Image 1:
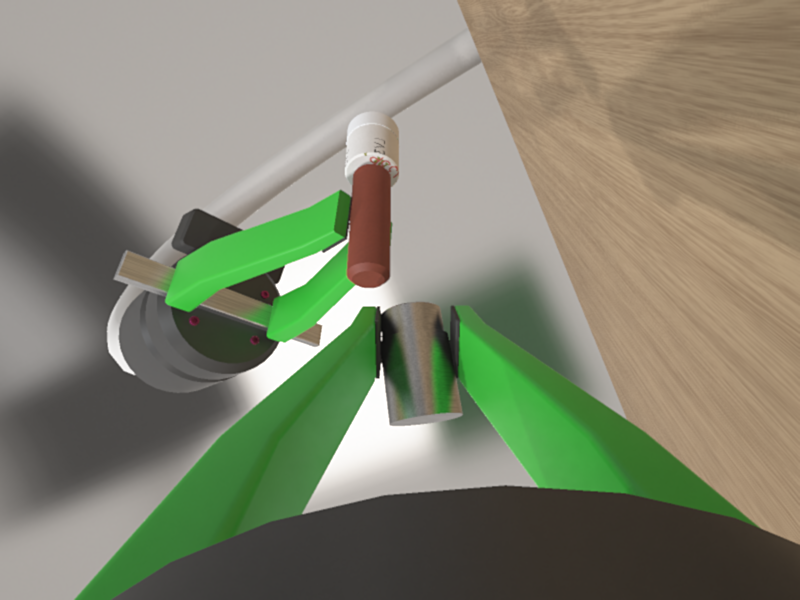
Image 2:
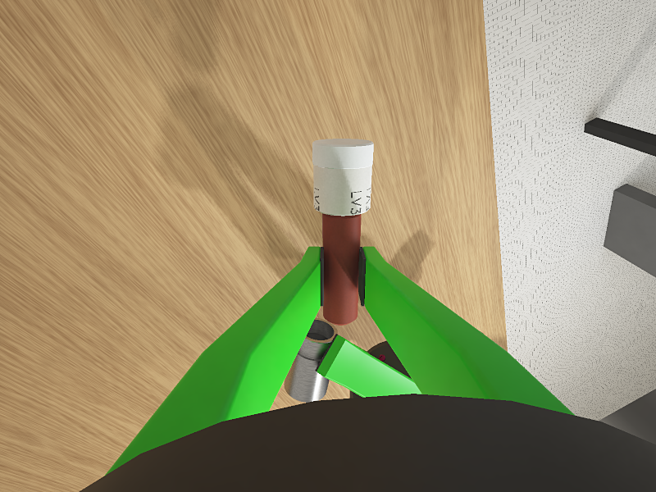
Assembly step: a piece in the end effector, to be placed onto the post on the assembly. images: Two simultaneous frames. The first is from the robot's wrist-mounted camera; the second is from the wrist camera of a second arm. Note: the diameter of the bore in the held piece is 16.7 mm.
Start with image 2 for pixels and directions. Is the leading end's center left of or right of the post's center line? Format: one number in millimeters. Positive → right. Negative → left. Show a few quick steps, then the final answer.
Leading end at (317, 329), post at (340, 318)
Gap along the axis ≈ 12.8 mm
Pushed straight on, it lands at (317, 306)
Its miss has a component of 23.2 px left
Scale that way ≈ 2.18 px/mm
Offset = 23.2 / 2.18 = 10.6 mm
Answer: -10.6

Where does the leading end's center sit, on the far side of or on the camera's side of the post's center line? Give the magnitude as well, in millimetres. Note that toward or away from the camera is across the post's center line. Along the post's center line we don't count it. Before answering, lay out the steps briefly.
Image 2: leading end at (317, 329), post at (340, 318)
Image 1: leading end at (409, 313), post at (368, 280)
Let g be the gap along the axis, d the offset away from image 2's camera, and s the offset to the right in image 2
s ≈ -10.6 mm
In image 2 it looks 5.7 mm out along the axis: 0.83 g - 0.55 d - 0.02 s = 5.7
In image 1 it looks 14.2 mm across the axis (right is positive): 0.64 d - 0.77 s = 14.2
Solving: g = 12.9 mm, d = 9.4 mm
Answer: Far side, 9.4 mm

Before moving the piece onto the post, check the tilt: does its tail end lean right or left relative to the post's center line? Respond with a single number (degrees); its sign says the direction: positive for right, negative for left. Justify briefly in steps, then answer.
Leading end at (317, 329)
30 mm back along its center line: (307, 377)
If it were straight, that would be at (317, 378)
The difference has a component of 10.7 px left
At about 1.94 px/mm, that's 10.7 / 1.94 = 5.5 mm
Its tail end leans asin(5.5 / 30) = 11° that way, so its leading end points right
Answer: -11
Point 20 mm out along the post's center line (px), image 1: (366, 331)
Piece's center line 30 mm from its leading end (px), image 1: (423, 403)
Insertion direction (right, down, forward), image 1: [-0.01, -0.87, 0.50]
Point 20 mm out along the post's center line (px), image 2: (339, 354)
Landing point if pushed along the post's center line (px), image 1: (409, 281)

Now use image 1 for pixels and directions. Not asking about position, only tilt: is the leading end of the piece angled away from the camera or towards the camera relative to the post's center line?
Towards

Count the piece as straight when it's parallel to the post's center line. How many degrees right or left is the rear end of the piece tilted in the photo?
7° right.

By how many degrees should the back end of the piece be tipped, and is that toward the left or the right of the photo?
7°, toward the left.
